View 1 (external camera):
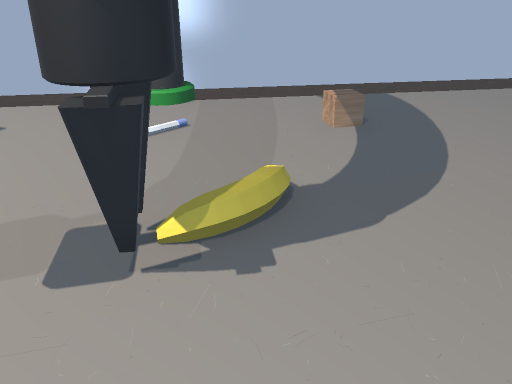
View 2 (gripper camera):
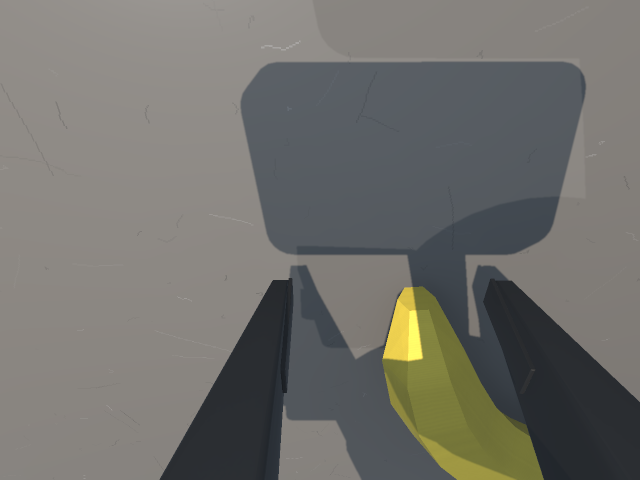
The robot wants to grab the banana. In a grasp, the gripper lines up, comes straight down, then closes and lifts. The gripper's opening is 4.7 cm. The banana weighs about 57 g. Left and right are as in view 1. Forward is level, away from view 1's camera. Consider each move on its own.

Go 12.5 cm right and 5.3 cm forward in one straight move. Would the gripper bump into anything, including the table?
Yes

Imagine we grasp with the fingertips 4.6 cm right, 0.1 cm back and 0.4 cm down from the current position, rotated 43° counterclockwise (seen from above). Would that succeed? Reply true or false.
false

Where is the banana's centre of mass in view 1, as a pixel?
[242, 198]
